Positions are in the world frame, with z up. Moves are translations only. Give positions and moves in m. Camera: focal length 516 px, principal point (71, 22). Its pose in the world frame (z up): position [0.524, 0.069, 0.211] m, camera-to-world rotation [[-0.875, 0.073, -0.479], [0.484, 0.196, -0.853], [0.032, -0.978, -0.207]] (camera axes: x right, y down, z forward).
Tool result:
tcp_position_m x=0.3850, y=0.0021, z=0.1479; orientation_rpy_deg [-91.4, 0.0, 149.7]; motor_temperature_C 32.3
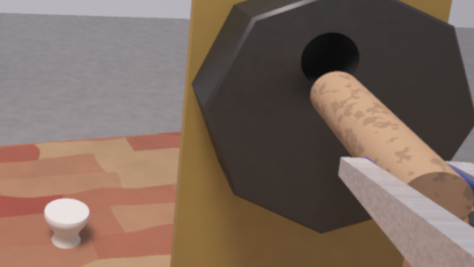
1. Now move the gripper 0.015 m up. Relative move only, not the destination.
x=0.0000, y=0.0000, z=0.0150
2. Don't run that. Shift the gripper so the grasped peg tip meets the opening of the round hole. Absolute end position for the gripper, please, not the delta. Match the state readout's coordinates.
x=0.3811, y=-0.0043, z=0.1582
